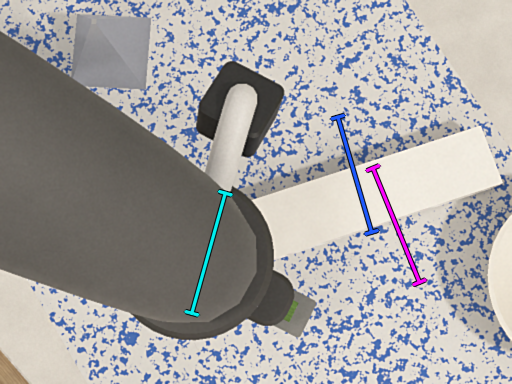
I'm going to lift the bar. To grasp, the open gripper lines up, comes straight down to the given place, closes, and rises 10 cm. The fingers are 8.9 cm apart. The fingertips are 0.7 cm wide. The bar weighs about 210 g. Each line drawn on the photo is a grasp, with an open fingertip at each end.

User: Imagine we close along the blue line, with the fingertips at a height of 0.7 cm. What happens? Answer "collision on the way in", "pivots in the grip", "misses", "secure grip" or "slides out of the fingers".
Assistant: secure grip

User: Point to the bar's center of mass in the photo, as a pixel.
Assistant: (346, 203)
